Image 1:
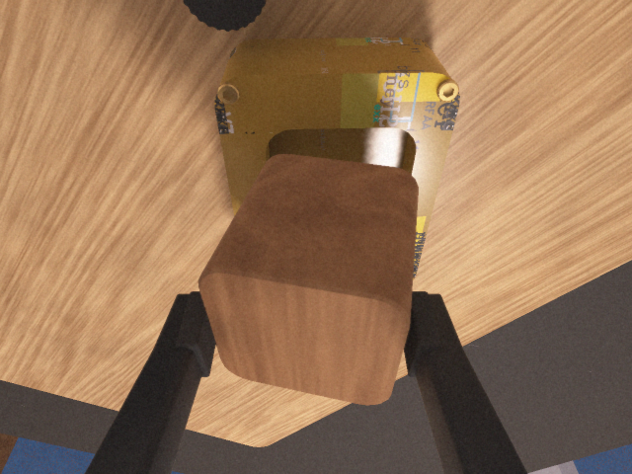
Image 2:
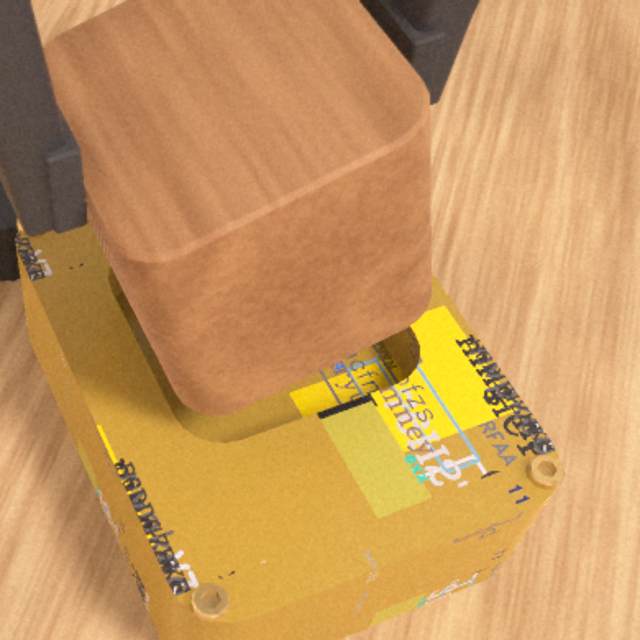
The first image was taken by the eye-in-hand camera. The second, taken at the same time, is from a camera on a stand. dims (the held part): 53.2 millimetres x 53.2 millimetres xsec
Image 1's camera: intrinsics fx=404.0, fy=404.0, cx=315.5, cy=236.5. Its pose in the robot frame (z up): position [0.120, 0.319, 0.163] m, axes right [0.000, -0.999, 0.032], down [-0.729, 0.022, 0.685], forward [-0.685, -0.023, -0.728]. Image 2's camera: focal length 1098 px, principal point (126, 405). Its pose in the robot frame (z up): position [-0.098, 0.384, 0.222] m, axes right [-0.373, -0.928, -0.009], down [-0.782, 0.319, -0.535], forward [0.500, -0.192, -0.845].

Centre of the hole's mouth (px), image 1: (339, 192)
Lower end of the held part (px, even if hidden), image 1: (336, 221)
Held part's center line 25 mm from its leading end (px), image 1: (322, 270)
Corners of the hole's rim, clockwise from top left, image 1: (263, 129), (420, 127), (398, 240), (274, 243)
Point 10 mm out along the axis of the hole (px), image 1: (341, 208)
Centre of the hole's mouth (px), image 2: (260, 310)
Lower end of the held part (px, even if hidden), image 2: (261, 270)
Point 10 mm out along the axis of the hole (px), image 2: (265, 281)
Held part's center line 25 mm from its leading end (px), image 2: (242, 194)
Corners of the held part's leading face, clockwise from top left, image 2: (100, 237), (318, 128), (444, 307), (198, 428)
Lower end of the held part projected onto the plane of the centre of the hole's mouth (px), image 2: (254, 318)
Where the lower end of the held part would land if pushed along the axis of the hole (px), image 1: (334, 194)
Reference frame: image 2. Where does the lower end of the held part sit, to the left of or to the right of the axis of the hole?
Left
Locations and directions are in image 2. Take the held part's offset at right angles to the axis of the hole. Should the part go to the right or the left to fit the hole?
It should go to the right.
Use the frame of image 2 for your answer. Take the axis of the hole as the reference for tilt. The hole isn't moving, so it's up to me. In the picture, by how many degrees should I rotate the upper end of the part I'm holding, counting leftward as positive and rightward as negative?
-12.4°
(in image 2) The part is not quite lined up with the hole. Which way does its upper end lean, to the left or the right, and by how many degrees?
To the left, 12.4°
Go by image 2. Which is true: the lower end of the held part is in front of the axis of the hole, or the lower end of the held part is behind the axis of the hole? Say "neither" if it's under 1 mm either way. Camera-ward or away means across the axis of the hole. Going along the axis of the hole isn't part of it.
In front
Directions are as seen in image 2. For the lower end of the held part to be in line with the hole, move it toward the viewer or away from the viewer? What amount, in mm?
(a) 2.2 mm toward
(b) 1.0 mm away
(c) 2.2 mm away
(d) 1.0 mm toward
c
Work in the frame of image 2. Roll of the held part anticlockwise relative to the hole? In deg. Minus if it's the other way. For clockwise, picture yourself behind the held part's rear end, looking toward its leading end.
0.0
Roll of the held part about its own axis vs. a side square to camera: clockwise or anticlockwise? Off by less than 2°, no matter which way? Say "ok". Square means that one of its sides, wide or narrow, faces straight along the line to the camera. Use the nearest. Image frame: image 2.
Anticlockwise
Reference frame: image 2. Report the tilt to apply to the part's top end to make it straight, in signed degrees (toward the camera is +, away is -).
-7.6°
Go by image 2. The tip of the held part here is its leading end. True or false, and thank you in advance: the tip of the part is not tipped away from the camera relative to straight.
False
